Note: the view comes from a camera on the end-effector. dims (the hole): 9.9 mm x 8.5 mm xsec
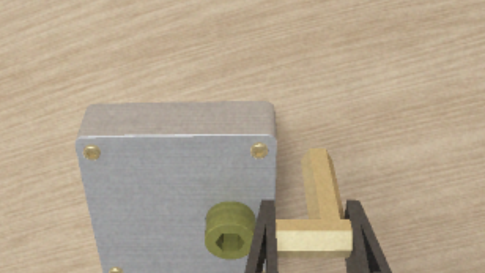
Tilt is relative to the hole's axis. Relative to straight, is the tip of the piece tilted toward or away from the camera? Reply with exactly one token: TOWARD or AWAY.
AWAY

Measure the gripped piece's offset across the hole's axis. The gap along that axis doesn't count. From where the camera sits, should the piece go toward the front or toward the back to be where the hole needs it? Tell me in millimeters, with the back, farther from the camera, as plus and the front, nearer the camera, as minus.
+36 mm

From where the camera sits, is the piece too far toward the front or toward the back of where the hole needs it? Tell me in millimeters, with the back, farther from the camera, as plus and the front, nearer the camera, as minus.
-36 mm

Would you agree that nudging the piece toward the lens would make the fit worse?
Yes

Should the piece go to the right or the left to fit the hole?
It should go to the left.

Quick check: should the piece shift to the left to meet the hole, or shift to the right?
It should shift to the left.
